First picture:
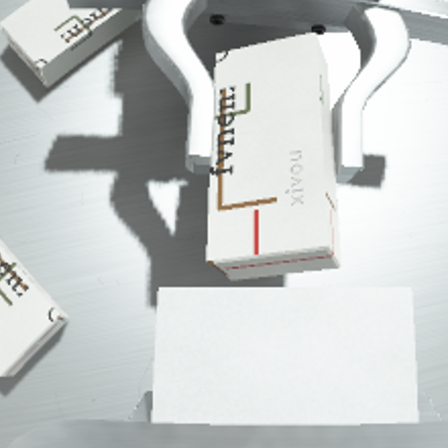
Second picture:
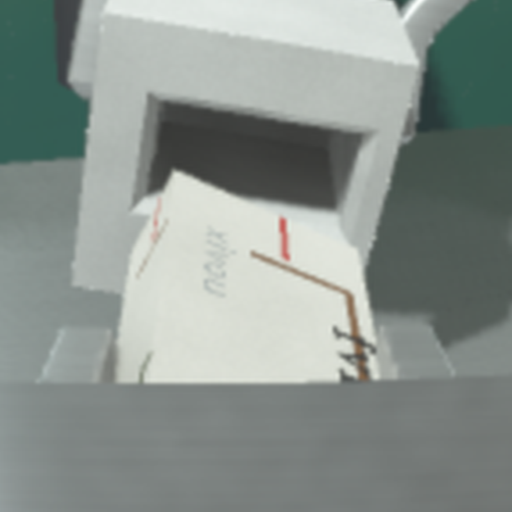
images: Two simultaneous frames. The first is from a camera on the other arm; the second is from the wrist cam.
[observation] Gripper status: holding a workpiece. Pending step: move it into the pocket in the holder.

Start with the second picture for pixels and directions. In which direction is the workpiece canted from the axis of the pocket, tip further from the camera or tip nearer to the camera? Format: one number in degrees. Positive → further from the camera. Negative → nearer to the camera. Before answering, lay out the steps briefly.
Tip at (244,248)
30 mm back along its center line: (246,376)
If it were straight, that would be at (241,376)
The difference has a component of 0.7 px further from the camera
At about 6.17 px/mm, that's 0.7 / 6.17 = 0.1 mm
Its tail end leans asin(0.1 / 30) = 0° that way
Answer: 0
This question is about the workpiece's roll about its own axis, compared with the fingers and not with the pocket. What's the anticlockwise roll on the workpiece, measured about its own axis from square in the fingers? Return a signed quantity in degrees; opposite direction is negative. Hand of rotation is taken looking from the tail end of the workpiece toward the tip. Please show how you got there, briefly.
Across its tip, its midline runs from (157,211) to (328,283)
Square in the fingers, that would run from (148,249) to (340,247)
So it's rolled about 27° clockwise
Answer: -27
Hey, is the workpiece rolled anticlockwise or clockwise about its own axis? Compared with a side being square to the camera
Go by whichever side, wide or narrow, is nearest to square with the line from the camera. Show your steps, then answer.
Across its tip, its midline runs from (157,211) to (328,283)
Square to the camera, that would run from (148,249) to (340,247)
So it's rolled about 27° clockwise
Answer: Clockwise
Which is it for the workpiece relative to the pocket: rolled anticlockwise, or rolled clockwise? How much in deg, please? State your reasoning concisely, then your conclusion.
Across its tip, its midline runs from (157,211) to (328,283)
Matched to the pocket, that would run from (149,234) to (338,261)
So it's rolled about 17° clockwise
Answer: Clockwise, 17°
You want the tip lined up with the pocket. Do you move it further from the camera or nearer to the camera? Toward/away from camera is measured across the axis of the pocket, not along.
Nearer
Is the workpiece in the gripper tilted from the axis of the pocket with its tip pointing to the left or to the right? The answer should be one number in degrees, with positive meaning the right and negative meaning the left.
-1
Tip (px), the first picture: (275,266)
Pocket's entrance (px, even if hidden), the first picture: (274,315)
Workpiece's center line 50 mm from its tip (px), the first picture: (273,100)
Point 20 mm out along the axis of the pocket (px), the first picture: (275,234)
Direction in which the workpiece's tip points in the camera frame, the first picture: [0.02, 0.96, -0.30]
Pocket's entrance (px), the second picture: (252,171)
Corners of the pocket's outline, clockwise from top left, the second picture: (158,104), (364,138), (340,234), (144,203)
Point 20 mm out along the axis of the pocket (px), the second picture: (251,237)
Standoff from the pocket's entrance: 13.9 mm
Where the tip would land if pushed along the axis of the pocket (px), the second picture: (246,203)
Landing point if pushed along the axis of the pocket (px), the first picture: (275,321)
